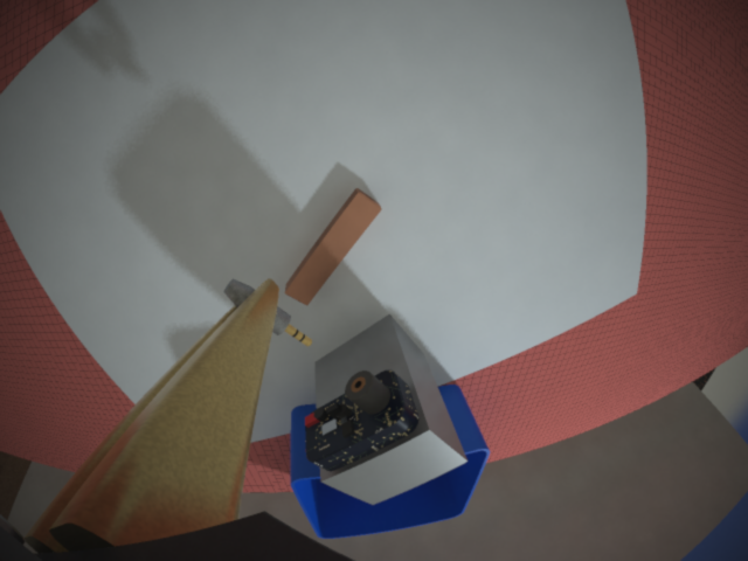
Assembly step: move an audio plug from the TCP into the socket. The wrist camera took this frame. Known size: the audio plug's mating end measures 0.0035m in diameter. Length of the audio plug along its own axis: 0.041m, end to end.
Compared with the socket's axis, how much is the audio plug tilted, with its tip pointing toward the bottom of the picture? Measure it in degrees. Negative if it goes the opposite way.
-8
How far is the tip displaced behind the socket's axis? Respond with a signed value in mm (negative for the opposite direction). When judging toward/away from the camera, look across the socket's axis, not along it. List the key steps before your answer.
Tip at [310, 343], socket at [358, 384]
Gap along the axis ≈ 33.4 mm
Pushed straight in, it lands at [358, 385]
Its miss has a component of 0.8 px toward the viewer
Scale that way ≈ 1.37 px/mm
Offset = 0.8 / 1.37 = 0.6 mm
Final answer: -0.6
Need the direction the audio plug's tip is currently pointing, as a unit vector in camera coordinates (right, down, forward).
[0.67, 0.59, 0.45]
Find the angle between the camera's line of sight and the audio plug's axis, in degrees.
65 degrees
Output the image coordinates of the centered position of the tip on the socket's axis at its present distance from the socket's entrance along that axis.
[310, 342]
